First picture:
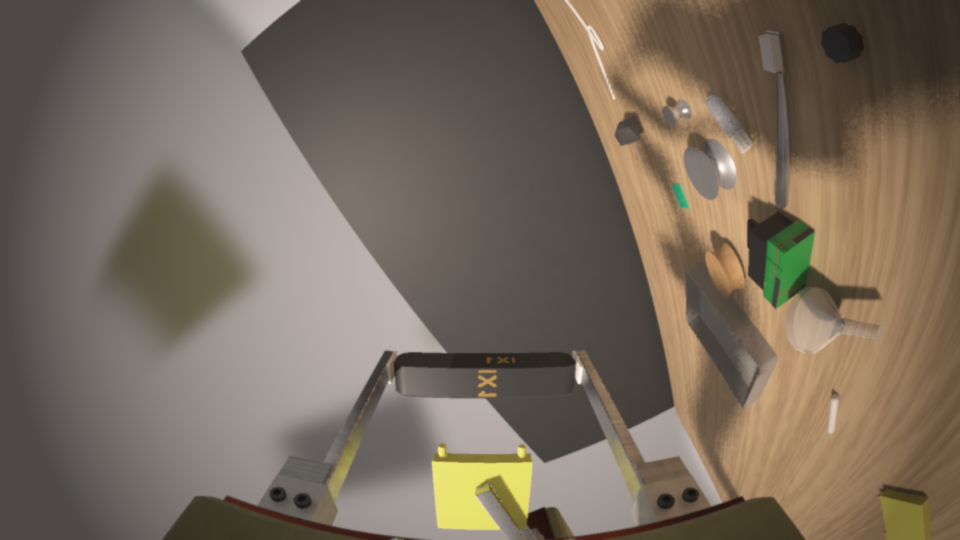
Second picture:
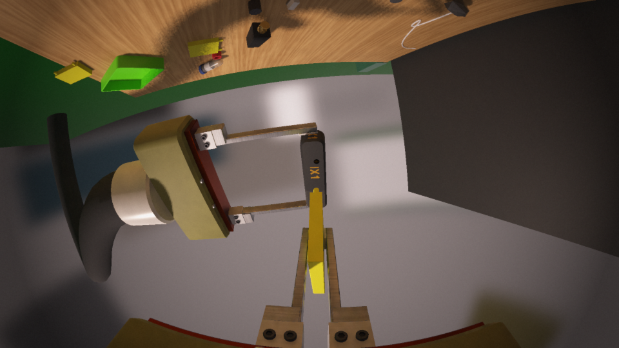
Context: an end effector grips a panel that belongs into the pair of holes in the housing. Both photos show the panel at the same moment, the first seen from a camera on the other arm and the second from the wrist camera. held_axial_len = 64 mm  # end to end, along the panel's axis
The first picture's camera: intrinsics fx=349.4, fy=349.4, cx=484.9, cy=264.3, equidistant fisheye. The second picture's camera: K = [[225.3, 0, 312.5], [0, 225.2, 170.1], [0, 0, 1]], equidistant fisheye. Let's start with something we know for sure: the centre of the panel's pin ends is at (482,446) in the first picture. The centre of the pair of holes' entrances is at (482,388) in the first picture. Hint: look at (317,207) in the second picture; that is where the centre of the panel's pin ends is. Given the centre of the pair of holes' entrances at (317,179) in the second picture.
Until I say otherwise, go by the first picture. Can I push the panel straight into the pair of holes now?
Yes. It's lined up and straight, so push it straight in.

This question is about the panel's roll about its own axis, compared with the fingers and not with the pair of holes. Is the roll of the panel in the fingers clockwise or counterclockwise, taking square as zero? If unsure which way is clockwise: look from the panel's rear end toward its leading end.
Counterclockwise
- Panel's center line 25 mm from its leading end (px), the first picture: (482,480)
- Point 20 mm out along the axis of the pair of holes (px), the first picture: (482,423)
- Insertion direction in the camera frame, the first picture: [0.00, -1.00, -0.08]
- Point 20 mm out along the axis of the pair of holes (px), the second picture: (317,194)
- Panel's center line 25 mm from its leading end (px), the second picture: (317,232)
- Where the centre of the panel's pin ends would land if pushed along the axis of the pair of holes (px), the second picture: (317,180)
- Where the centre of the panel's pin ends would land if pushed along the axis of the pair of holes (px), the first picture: (482,388)

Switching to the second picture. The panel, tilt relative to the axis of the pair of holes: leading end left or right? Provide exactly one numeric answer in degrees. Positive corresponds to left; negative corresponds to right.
0.5
